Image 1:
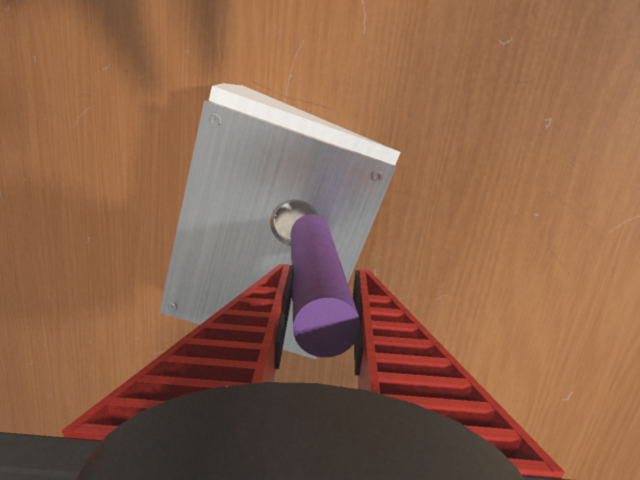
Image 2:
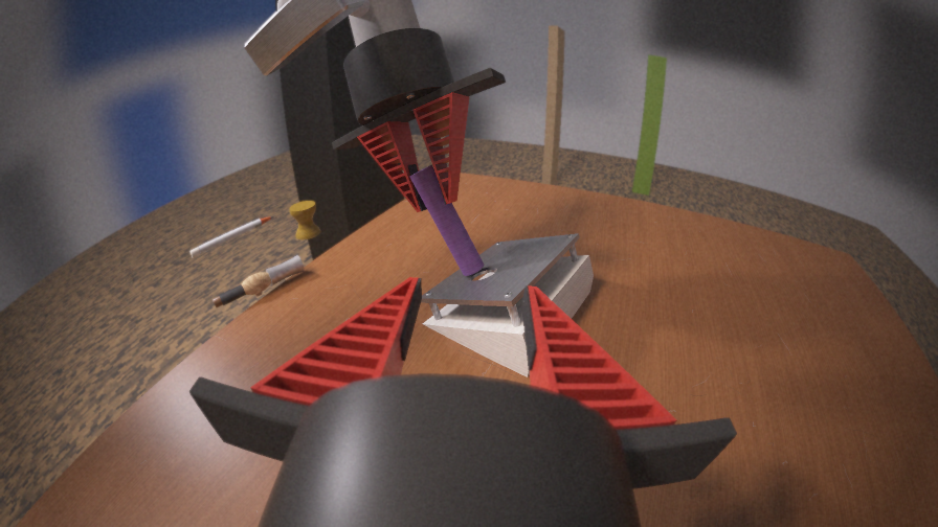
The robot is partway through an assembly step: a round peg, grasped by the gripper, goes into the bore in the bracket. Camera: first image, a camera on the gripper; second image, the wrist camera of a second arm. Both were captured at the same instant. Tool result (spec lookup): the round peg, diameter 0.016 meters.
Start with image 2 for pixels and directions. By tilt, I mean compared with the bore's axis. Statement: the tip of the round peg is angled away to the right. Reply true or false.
true

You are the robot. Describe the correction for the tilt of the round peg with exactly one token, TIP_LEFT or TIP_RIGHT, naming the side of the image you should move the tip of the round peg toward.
TIP_LEFT

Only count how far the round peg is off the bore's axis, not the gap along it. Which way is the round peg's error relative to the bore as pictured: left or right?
Left

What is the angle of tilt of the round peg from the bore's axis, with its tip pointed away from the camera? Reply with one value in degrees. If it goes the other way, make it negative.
2

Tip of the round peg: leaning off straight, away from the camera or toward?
Away

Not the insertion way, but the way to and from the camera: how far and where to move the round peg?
5 mm closer to the camera

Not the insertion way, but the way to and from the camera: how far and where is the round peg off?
5 mm too far from the camera
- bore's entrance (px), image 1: (295, 223)
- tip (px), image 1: (310, 233)
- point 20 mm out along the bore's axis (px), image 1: (289, 243)
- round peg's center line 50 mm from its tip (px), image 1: (319, 284)
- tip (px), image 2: (473, 269)
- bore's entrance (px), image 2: (482, 273)
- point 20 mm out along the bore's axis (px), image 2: (472, 246)
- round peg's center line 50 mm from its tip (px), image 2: (439, 204)
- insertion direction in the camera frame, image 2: [0.32, 0.91, 0.27]
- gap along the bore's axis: 3 mm
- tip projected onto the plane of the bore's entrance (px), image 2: (475, 273)
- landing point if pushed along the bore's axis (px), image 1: (310, 230)

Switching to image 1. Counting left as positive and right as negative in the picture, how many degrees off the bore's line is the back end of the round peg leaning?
-5°

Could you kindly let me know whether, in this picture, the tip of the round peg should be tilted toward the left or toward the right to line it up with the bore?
The tip should be tilted toward the right.

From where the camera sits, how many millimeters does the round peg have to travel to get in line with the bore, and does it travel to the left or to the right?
7 mm, to the left

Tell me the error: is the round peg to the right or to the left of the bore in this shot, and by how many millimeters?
To the right, 7 millimeters

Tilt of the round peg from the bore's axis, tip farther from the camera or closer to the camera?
farther
